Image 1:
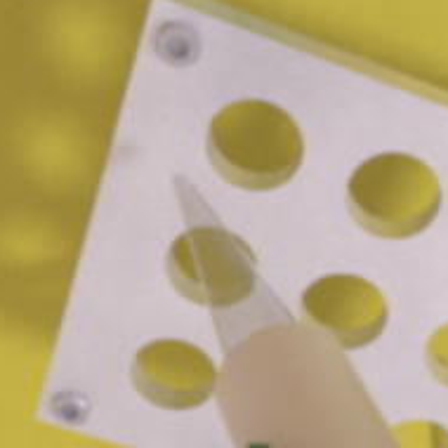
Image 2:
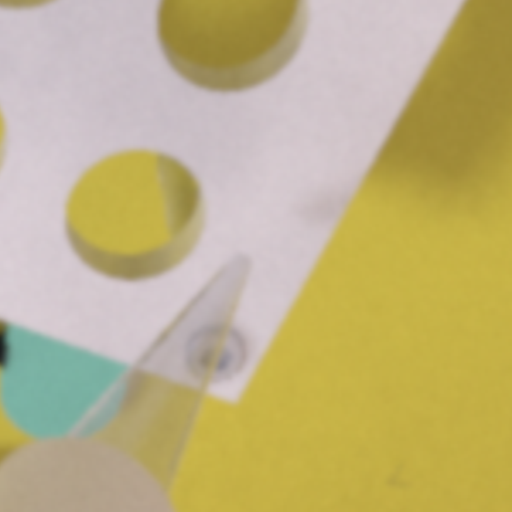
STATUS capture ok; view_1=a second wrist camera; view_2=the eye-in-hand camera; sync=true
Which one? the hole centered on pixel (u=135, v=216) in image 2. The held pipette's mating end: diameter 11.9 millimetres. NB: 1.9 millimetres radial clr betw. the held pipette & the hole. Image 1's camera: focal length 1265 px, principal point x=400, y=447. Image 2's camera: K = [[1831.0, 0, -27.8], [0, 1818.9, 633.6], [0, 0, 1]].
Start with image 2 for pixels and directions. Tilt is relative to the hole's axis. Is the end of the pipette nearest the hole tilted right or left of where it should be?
right
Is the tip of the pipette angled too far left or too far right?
Too far right
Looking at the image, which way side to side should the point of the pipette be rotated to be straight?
Left
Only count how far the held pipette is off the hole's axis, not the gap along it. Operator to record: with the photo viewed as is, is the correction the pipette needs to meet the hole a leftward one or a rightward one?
Leftward
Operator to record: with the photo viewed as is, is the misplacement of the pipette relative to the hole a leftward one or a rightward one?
Rightward
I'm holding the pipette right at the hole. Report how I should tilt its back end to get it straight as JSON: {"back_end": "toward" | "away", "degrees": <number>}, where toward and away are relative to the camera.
{"back_end": "away", "degrees": 7}
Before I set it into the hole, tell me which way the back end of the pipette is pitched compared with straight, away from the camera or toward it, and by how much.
Toward the camera by 7°
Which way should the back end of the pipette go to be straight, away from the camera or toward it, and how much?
Away from the camera, 7 degrees.
